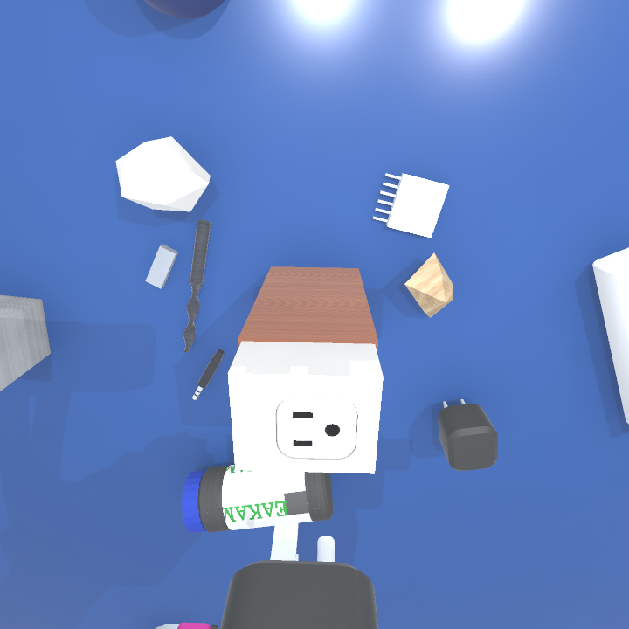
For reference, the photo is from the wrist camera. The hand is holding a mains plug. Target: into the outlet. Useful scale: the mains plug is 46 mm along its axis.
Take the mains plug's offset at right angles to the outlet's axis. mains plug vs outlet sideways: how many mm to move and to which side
2.1 mm, right
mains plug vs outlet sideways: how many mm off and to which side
2.1 mm, left
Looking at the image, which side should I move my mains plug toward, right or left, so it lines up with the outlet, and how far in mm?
Right, 2.1 mm
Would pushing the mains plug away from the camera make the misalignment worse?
Yes
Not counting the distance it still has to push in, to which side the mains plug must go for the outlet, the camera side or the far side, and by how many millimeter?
To the camera side, 6.1 mm.
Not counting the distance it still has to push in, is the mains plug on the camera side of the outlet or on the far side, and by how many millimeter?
On the far side, 6.1 mm.
